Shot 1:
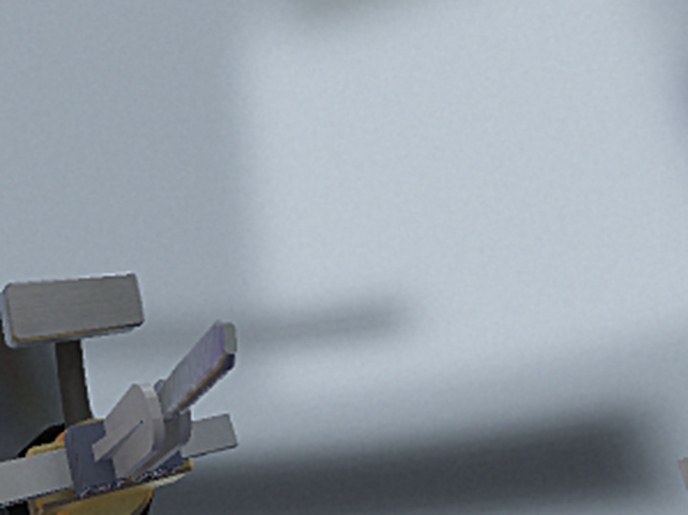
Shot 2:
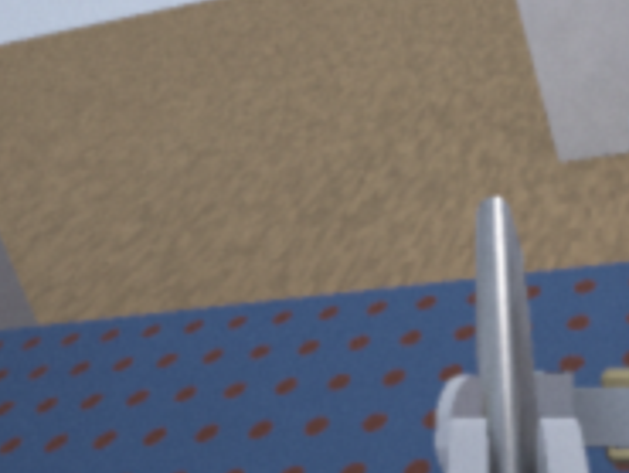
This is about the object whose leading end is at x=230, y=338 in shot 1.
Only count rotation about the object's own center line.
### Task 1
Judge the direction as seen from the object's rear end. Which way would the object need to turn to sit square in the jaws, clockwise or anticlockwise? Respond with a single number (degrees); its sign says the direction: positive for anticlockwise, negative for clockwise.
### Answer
-14.9
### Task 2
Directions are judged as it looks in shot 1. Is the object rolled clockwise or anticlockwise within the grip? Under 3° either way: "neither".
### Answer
clockwise
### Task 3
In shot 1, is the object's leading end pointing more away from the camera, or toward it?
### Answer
toward
